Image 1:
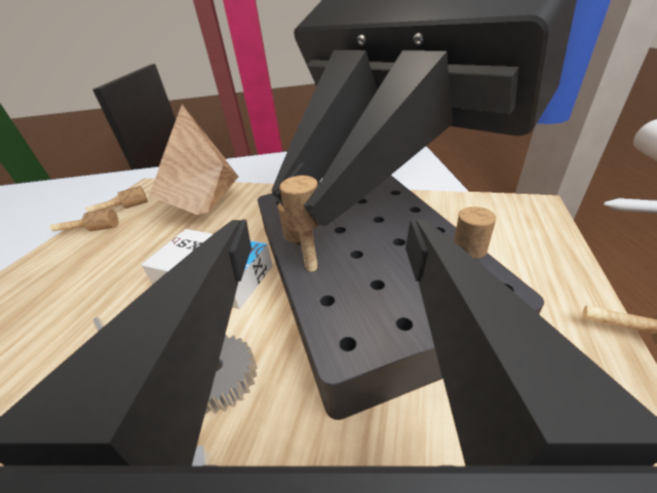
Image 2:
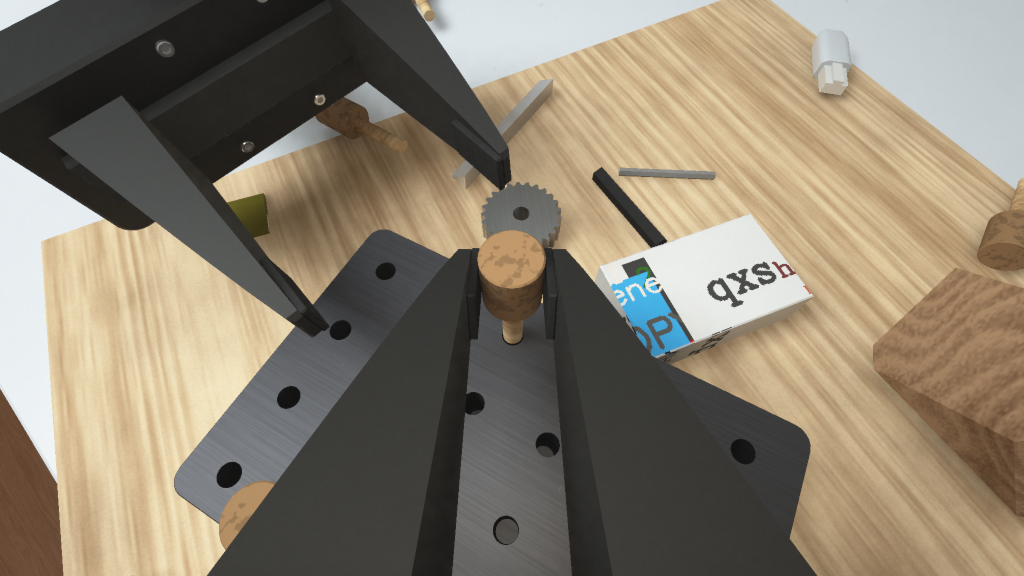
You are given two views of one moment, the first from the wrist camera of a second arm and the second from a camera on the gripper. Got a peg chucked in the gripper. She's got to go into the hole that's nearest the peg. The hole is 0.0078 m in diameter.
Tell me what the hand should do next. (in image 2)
It's lined up and straight, so slide it straight in.
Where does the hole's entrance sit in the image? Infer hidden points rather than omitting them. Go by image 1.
(311, 267)
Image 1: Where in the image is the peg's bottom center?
(311, 267)
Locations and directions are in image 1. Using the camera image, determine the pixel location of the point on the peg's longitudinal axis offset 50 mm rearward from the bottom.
(299, 188)
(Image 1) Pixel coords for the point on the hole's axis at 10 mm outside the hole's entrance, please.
(309, 253)
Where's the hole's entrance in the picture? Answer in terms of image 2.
(512, 335)
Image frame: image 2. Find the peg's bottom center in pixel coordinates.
(512, 334)
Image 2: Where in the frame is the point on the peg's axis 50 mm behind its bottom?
(511, 262)
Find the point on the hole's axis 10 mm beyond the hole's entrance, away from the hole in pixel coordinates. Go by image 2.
(512, 324)
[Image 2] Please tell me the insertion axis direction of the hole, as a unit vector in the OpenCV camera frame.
[0.00, 0.47, 0.88]
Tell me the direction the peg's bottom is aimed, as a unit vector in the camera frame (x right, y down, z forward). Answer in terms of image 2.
[0.01, 0.47, 0.88]
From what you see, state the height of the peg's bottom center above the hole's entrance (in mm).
0.2 mm
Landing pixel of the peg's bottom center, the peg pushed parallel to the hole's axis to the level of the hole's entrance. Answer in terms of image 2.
(512, 334)
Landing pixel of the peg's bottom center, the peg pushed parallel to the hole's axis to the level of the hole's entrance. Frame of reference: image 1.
(311, 267)
